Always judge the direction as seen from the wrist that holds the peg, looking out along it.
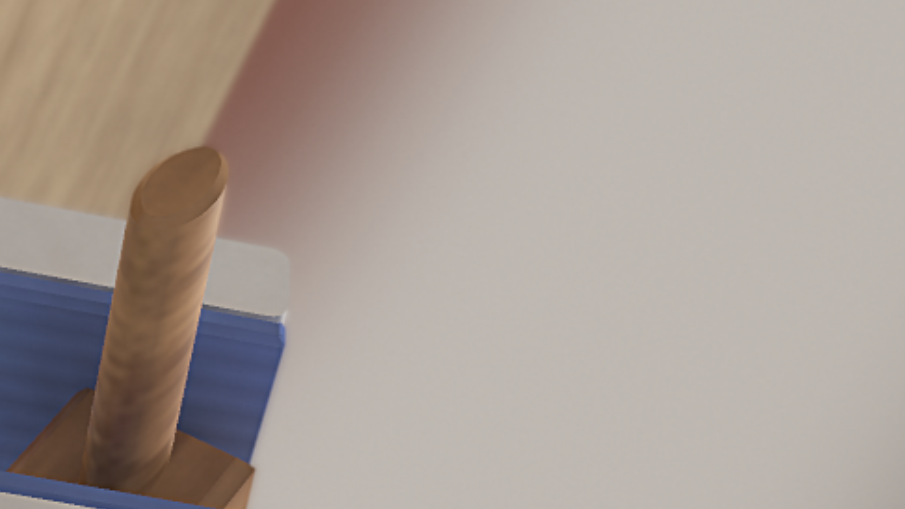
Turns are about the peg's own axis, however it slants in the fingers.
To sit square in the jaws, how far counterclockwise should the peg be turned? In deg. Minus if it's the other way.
-25
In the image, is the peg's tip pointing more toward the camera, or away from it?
toward
